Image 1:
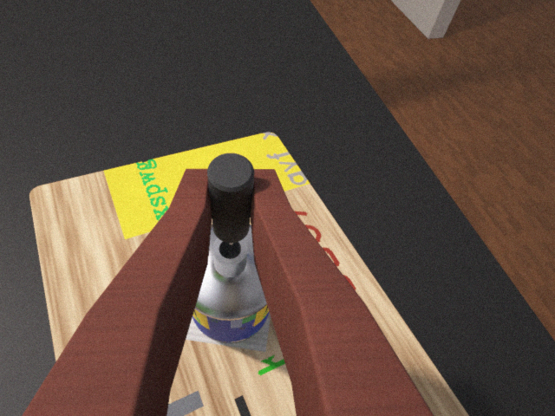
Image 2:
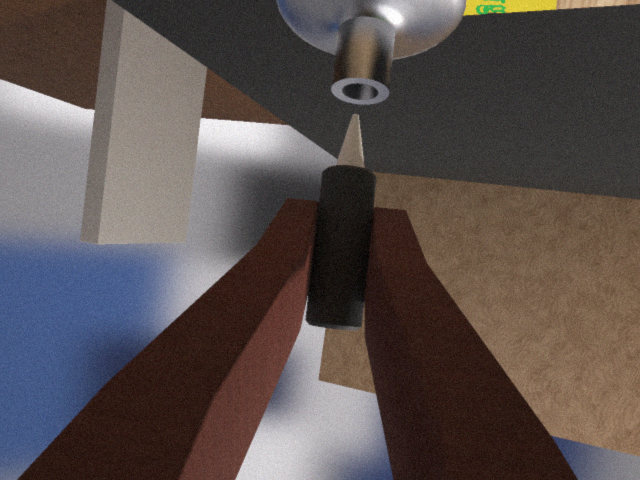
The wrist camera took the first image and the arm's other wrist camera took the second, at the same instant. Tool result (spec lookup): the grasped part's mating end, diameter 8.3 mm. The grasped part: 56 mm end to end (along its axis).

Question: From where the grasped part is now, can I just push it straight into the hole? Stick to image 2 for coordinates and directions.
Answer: Yes. It's lined up and straight, so slide it straight in.
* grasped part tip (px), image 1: [231, 242]
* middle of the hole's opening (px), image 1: [230, 248]
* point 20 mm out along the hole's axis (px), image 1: [229, 229]
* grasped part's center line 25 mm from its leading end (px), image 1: [231, 216]
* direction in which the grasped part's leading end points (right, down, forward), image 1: [-0.10, 0.47, 0.87]
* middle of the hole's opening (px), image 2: [360, 91]
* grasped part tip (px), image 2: [355, 115]
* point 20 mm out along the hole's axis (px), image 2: [352, 163]
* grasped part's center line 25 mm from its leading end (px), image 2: [346, 206]
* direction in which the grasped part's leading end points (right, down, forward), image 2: [0.11, -0.99, 0.12]
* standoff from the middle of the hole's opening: 7 mm
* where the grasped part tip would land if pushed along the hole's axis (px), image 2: [358, 91]
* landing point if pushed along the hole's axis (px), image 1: [231, 248]
